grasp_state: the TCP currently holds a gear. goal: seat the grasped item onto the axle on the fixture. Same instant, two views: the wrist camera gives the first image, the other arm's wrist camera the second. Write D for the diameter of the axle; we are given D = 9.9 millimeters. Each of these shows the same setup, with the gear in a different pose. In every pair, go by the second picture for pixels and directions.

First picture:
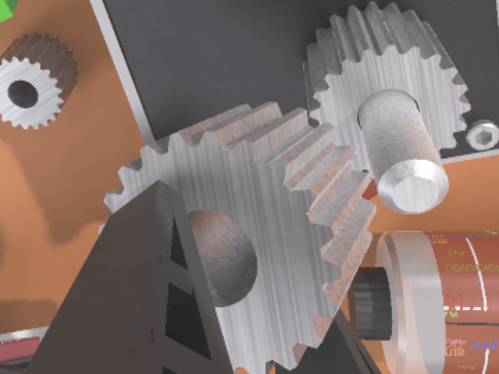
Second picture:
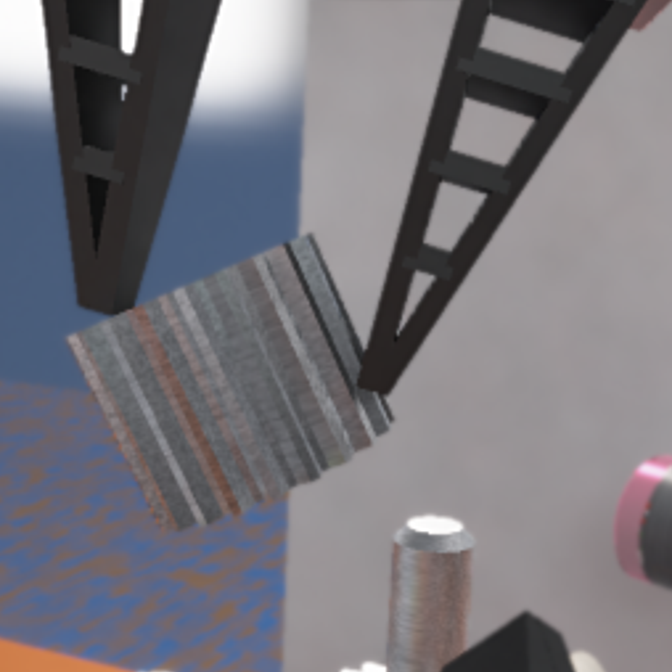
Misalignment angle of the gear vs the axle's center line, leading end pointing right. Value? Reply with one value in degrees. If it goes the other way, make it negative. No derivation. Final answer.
26.6
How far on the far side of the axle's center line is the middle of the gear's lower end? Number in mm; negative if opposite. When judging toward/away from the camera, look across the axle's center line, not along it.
-11.6
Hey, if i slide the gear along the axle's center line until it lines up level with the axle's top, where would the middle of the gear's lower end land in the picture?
(275, 548)

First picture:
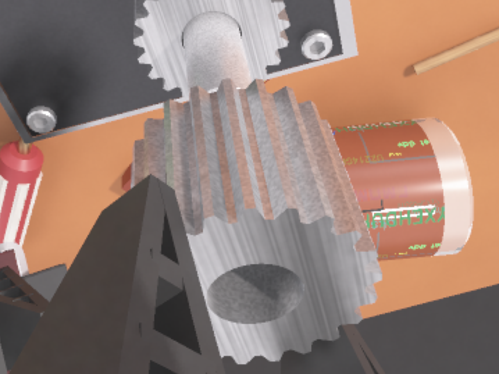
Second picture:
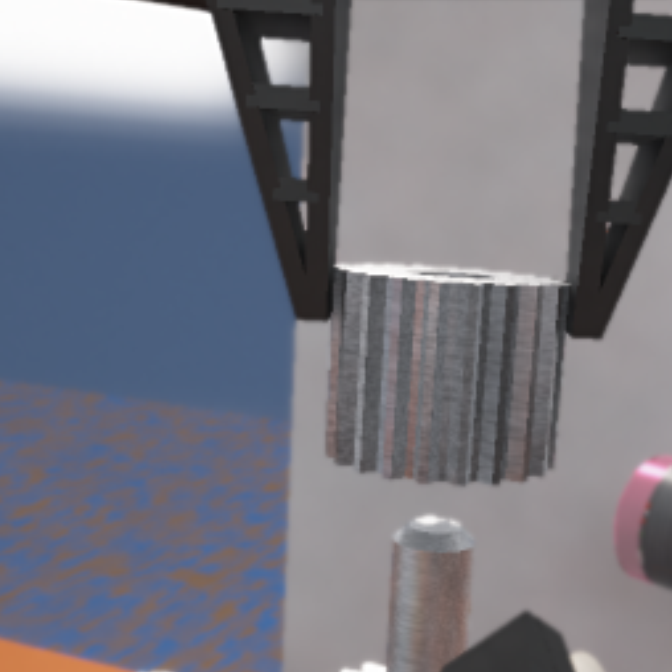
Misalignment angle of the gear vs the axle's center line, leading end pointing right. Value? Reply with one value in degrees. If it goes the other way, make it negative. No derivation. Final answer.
0.0
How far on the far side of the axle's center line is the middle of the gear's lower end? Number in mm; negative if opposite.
0.0
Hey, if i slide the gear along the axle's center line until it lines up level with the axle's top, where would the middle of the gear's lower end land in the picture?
(435, 525)

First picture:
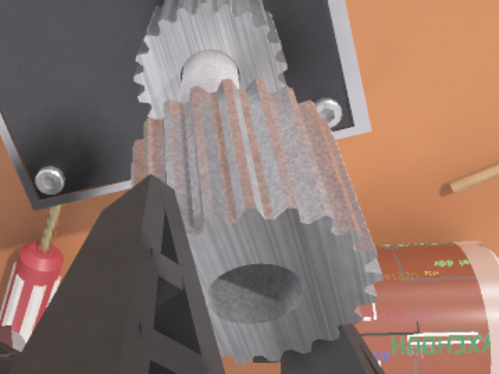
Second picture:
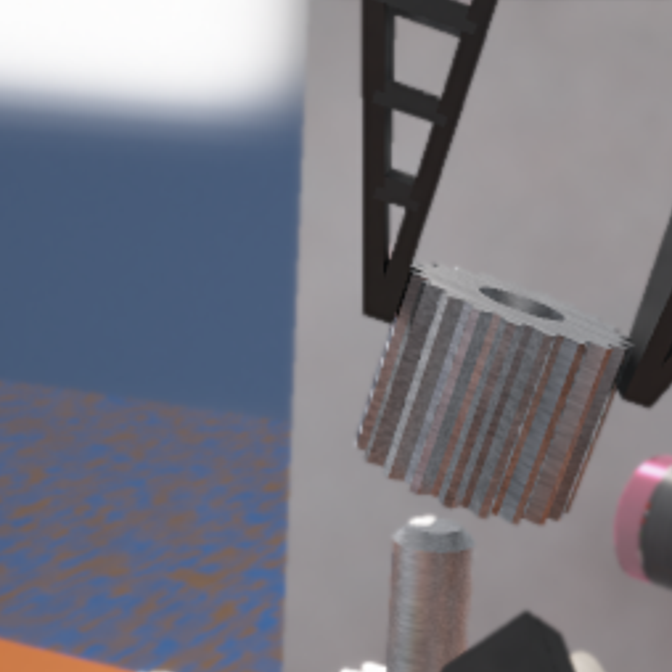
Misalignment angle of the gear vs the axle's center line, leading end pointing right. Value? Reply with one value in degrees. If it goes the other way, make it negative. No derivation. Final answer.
-14.8
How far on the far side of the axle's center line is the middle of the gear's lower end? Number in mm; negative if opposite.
1.7
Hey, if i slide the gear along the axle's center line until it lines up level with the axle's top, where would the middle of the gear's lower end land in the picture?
(459, 522)

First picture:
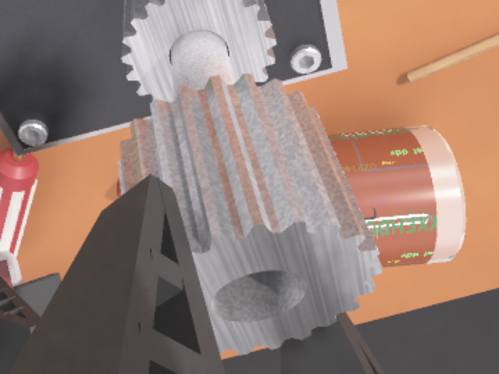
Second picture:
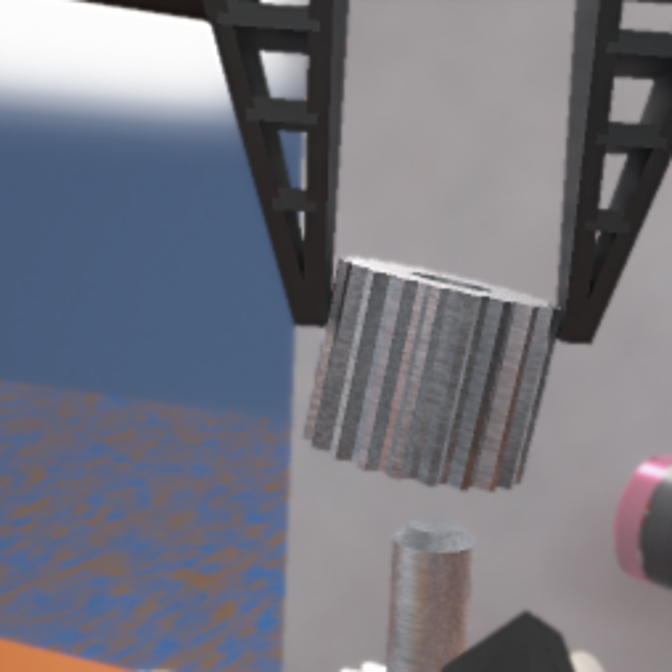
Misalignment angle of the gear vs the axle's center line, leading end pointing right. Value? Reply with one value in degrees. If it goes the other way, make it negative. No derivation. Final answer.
-8.8
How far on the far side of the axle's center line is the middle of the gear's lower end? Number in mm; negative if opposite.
3.6
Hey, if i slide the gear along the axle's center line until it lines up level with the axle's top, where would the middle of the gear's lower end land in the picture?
(409, 515)

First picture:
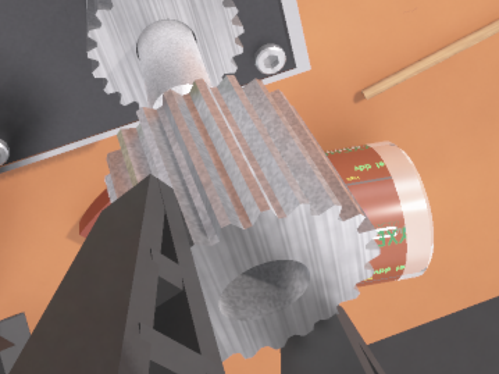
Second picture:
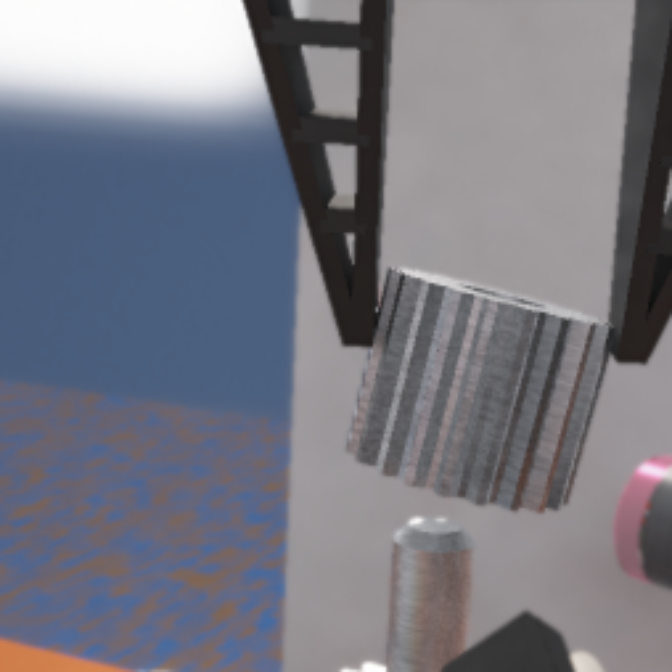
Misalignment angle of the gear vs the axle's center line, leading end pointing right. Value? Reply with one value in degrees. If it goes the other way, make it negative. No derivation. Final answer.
-10.6
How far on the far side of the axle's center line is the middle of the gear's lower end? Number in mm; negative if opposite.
-0.2
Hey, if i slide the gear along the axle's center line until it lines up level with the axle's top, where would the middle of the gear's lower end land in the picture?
(453, 526)
